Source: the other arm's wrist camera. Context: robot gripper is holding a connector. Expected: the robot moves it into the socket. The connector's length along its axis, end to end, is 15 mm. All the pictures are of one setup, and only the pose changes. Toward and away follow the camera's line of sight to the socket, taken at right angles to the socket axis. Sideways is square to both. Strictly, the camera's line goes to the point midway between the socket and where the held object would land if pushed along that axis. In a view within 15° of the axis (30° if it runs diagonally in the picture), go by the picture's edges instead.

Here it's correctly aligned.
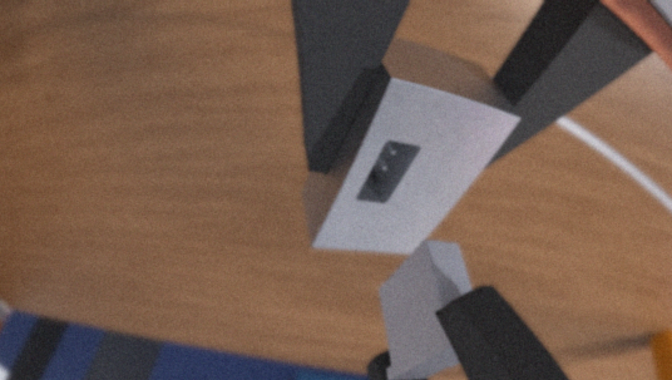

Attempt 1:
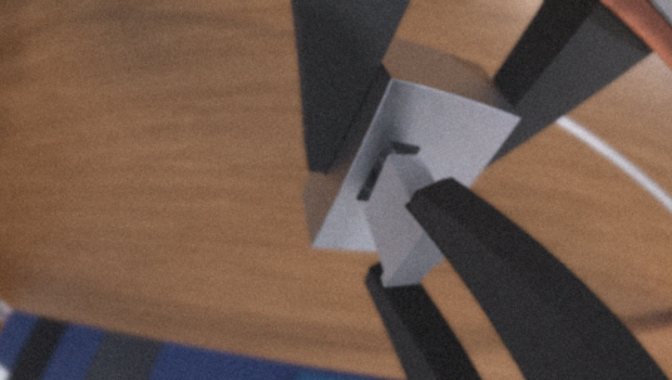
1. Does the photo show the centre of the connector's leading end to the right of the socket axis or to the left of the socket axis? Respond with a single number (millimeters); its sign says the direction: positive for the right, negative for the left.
0

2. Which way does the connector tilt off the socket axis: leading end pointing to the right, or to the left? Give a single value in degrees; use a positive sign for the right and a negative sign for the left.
-4

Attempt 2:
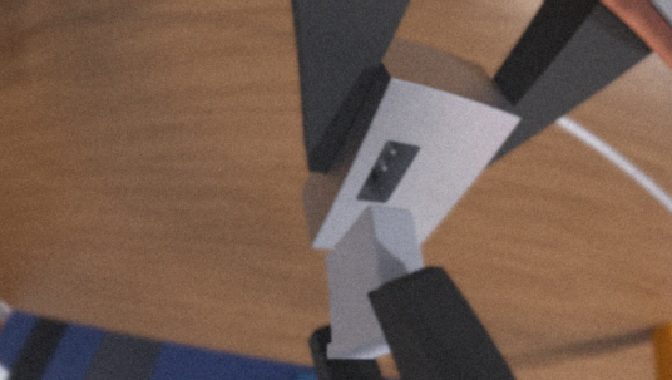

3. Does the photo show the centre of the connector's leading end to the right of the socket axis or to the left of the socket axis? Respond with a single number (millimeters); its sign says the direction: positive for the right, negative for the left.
-6

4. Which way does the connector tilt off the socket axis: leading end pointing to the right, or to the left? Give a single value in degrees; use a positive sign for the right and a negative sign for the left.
6
